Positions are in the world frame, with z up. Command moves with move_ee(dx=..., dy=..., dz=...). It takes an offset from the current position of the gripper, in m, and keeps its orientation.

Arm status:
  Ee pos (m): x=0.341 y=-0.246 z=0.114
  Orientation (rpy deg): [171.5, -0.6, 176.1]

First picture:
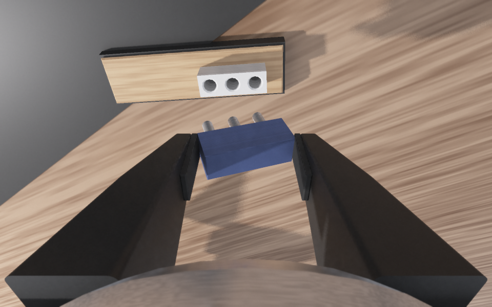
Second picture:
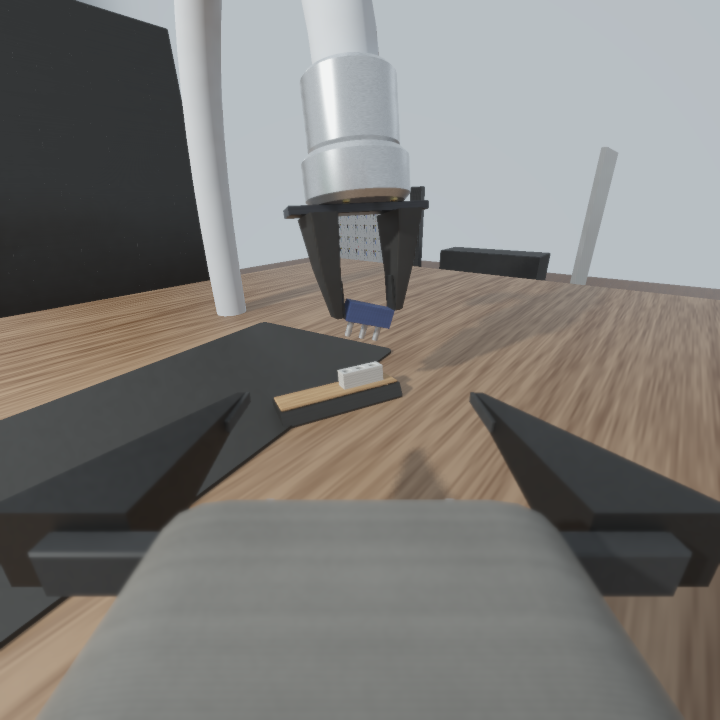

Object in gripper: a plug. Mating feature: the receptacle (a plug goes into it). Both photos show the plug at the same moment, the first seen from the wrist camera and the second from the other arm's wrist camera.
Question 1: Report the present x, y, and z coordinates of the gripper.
x=0.341 y=-0.246 z=0.114

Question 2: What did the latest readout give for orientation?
[171.5, -0.6, 176.1]
